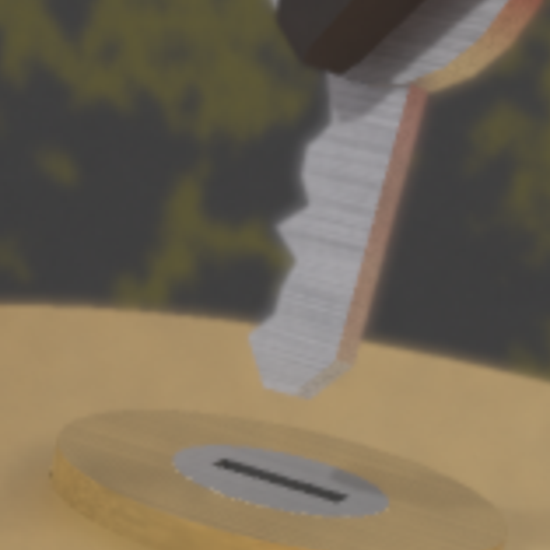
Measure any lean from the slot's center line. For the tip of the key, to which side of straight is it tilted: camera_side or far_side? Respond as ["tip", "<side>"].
["tip", "camera_side"]
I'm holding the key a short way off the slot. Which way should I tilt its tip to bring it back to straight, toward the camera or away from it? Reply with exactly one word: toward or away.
away
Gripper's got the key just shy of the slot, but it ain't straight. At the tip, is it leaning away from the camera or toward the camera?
Toward
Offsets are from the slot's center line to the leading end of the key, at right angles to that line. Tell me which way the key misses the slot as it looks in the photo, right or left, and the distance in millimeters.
Left, 0.7 millimeters
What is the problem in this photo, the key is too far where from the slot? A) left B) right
A
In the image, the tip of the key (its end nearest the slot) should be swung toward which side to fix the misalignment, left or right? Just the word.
right
